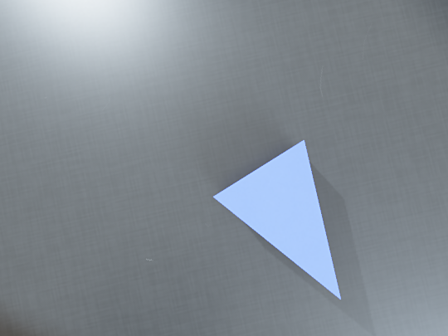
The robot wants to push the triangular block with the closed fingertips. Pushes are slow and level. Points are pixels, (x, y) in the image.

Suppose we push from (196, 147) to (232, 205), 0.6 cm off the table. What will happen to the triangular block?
It slides, and turns counterclockwise by about 30° (seen from above).

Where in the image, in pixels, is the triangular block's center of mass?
(283, 208)

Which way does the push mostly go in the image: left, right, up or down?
down
